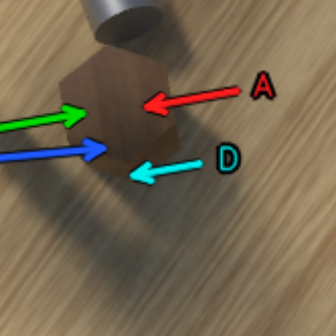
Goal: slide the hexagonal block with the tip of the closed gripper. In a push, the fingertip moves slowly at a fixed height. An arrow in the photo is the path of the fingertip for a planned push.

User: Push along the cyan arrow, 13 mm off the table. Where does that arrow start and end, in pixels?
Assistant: From (199, 163) to (134, 175)

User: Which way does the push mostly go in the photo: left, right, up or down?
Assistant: left

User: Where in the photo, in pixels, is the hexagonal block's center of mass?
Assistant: (123, 117)

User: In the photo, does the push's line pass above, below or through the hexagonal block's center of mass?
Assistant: Below it

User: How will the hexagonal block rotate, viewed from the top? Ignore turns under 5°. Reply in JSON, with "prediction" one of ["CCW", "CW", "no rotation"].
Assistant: {"prediction": "CW"}
